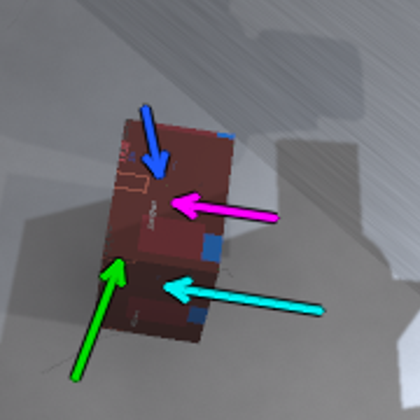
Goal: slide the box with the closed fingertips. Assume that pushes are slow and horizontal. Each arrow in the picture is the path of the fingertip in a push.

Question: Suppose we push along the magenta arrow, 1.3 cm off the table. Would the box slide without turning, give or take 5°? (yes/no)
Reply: no
